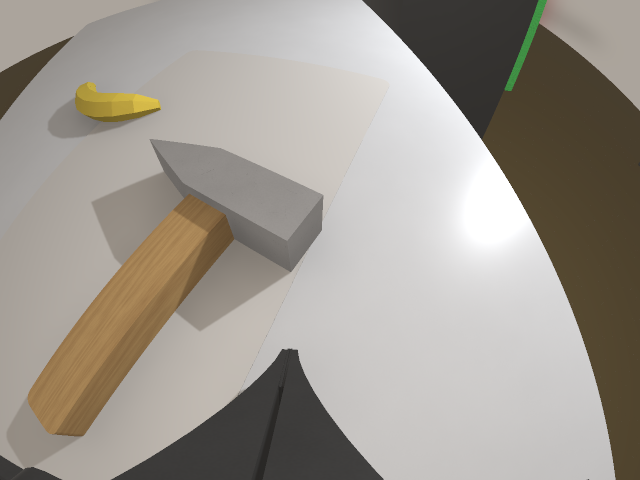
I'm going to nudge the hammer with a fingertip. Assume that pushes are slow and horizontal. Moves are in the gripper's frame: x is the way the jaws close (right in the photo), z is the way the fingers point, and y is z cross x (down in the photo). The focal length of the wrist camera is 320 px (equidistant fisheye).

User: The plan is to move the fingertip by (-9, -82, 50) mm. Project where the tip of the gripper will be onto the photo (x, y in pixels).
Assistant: (281, 193)

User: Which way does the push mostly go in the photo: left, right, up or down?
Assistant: up

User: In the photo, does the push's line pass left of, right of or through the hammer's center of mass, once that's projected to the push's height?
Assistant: Right of it

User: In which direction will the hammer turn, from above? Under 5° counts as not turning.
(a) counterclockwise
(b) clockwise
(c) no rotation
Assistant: a
